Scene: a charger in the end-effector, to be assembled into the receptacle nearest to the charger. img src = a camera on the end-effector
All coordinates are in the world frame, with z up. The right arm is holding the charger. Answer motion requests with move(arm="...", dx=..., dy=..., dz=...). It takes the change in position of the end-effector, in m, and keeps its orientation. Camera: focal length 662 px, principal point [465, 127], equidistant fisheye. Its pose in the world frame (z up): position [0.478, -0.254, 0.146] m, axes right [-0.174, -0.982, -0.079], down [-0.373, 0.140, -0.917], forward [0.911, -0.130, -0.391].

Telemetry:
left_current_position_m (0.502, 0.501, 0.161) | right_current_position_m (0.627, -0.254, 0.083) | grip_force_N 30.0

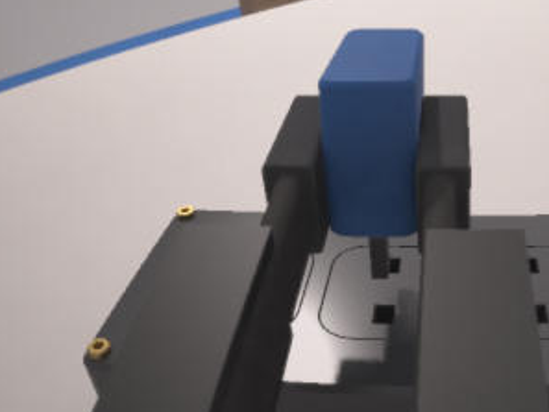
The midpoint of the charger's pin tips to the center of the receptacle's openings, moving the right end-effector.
move(arm="right", dx=0.001, dy=0.001, dz=-0.013)
